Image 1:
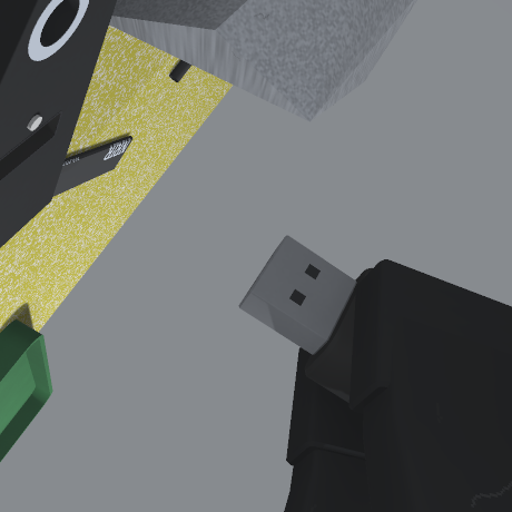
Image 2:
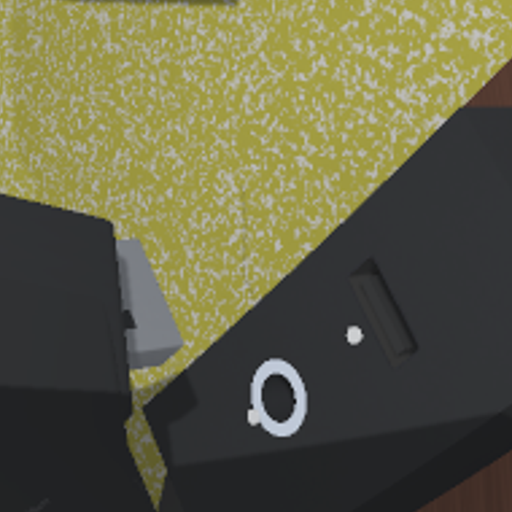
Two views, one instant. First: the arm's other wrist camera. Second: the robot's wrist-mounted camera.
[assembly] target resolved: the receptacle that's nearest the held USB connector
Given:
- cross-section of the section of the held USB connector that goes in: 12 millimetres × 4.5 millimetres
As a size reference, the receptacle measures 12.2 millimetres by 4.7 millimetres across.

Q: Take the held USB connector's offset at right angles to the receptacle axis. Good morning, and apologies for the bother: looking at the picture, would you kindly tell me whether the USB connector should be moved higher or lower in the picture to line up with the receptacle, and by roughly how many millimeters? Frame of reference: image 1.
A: Lower, by 3.6 mm

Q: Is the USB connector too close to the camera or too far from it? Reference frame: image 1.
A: Too far

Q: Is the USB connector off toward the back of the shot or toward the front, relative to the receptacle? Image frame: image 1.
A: Toward the back

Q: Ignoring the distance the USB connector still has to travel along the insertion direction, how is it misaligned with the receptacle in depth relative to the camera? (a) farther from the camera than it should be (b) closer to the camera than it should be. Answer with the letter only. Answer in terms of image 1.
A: a
